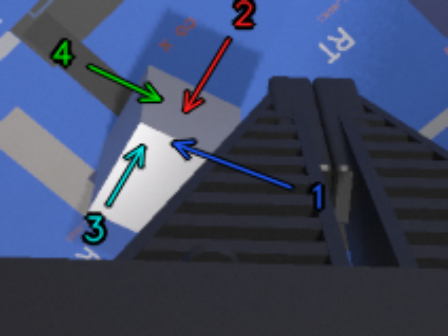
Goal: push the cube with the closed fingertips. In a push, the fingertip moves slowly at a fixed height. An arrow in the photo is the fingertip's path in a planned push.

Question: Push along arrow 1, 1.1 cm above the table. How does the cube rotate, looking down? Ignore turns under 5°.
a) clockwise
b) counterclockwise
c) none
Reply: c
